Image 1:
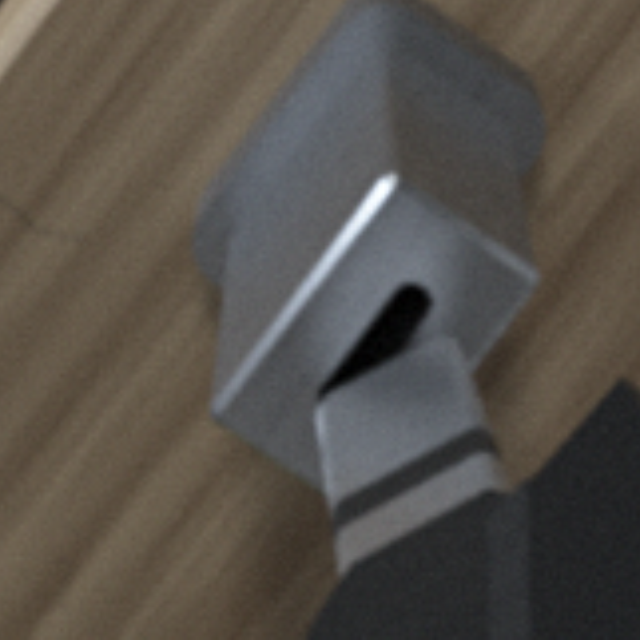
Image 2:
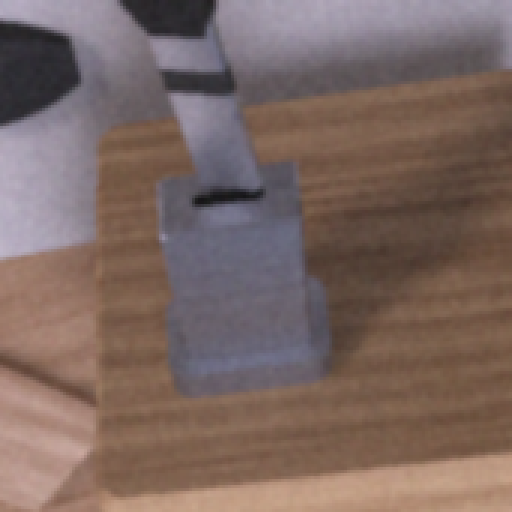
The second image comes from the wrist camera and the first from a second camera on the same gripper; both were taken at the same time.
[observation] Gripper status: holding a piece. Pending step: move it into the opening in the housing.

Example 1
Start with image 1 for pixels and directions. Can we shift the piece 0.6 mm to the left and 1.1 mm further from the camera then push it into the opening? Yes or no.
No. That move goes the wrong way. Tilt the piece's back end 4° to the left and 8° further from the camera, pivoting on its tip. Roll it 29° anticlockwise, as seen from its back end. Shift the piece 0.6 mm to the left and 1.1 mm nearer to the camera. Then push it straight in.
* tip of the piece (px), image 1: [389, 382]
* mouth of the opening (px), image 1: [374, 350]
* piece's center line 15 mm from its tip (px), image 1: [427, 537]
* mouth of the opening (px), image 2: [228, 196]
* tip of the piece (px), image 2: [231, 180]
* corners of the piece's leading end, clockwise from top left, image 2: [204, 170], [267, 177], [259, 191], [197, 183]
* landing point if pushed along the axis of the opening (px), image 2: [232, 187]
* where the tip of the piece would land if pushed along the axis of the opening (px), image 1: [389, 373]
